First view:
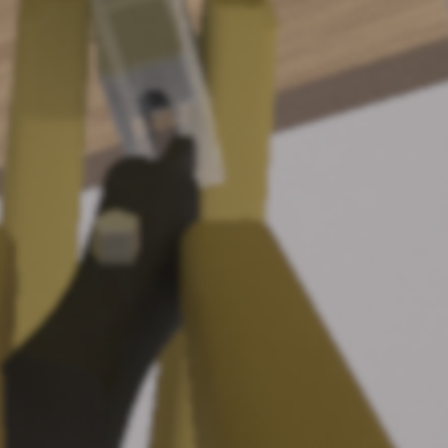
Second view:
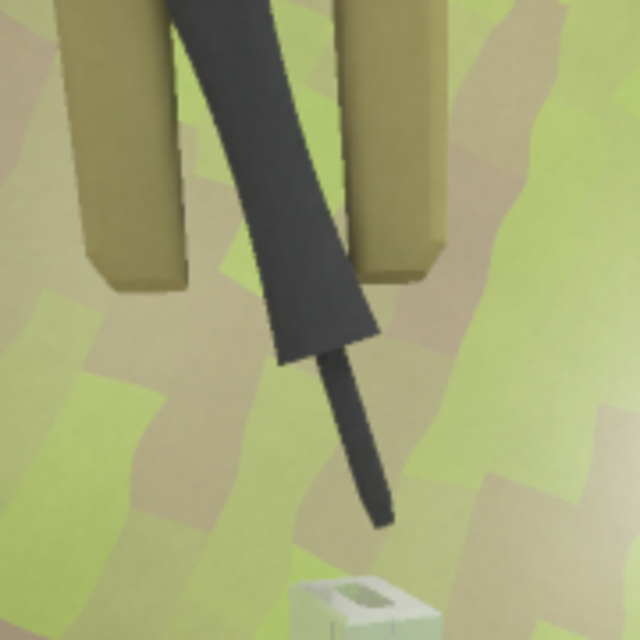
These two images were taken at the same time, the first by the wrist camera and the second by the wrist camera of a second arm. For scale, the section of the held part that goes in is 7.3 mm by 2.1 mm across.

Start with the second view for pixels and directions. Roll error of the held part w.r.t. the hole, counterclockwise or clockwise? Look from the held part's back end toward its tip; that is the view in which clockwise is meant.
clockwise
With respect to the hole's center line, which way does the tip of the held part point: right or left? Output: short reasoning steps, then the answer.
Tip at x=383, y=522
30 mm back along its center line: x=242, y=77
If it were straight, that would be at x=378, y=53
The difference has a component of 137.6 px left
At about 15.69 px/mm, that's 137.6 / 15.69 = 8.8 mm
Its back end leans asin(8.8 / 30) = 17° that way, so its tip points right
=> right
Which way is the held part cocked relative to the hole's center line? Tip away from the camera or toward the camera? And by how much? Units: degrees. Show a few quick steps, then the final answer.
If it were straight, the held part would be seen about 80° from end-on
It's seen about 82° from end-on
Its back end leans 82 - 80 = 2° away from the camera, so its tip points toward the camera
=> toward, 2°
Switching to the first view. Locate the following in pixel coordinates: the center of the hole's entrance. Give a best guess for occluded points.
x=162, y=131
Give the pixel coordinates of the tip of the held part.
x=186, y=165
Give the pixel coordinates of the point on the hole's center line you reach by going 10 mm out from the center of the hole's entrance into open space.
x=172, y=197
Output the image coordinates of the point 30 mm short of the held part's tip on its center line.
x=83, y=383
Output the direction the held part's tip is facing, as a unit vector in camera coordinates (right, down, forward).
[0.22, -0.39, 0.89]
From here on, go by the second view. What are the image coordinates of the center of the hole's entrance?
x=362, y=595
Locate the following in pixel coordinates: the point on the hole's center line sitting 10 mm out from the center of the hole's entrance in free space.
x=360, y=453
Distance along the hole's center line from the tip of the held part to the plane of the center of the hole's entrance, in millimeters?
5.2 mm
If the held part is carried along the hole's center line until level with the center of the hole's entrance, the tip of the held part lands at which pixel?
x=383, y=595
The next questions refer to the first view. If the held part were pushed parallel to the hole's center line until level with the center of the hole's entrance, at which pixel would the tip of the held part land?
x=181, y=132
